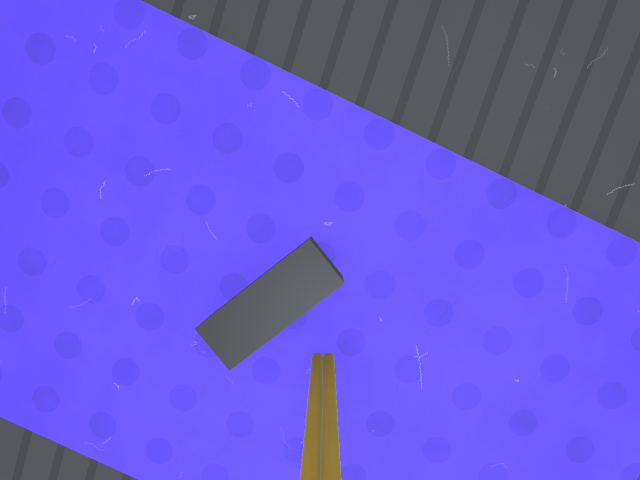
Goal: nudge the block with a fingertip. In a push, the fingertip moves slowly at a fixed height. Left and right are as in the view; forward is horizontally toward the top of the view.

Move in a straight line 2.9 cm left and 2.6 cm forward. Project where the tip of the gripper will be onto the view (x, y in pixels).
[264, 313]

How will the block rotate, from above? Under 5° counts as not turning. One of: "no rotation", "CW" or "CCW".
CW

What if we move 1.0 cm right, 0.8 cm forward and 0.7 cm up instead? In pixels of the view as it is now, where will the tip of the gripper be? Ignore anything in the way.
[344, 356]

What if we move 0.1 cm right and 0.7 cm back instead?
[325, 378]

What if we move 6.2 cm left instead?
[199, 363]
